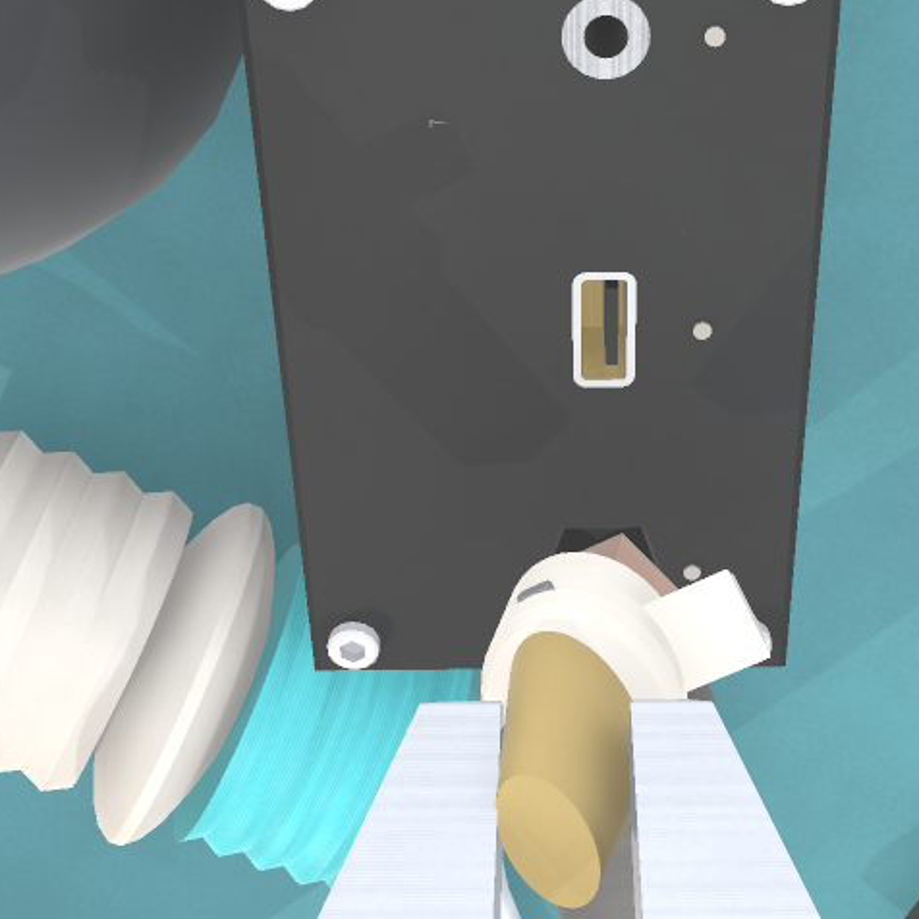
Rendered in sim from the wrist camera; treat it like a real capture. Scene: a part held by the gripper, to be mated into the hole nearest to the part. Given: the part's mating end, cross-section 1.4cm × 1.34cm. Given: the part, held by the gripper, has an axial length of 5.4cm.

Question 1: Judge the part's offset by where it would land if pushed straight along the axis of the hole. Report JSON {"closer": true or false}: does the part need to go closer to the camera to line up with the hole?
{"closer": false}

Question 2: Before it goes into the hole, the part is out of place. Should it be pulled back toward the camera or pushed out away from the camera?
Pushed out

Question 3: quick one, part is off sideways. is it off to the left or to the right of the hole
to the right

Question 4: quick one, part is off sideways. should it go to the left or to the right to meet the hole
to the left

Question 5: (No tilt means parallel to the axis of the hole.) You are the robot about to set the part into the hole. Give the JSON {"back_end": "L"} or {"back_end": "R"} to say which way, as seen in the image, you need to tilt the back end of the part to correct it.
{"back_end": "R"}

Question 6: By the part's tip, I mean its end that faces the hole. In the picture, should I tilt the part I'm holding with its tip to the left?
Yes

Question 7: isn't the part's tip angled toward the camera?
no

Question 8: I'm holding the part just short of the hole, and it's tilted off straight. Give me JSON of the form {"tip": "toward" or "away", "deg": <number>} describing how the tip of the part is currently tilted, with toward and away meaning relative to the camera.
{"tip": "away", "deg": 18.4}

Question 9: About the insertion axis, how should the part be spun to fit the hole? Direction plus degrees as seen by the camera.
CW 27.6°

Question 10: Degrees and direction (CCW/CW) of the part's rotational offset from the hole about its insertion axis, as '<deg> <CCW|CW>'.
27.6 CCW

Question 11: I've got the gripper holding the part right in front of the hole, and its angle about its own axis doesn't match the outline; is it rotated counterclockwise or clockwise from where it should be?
It's rotated 27.6° counterclockwise from where it should be.
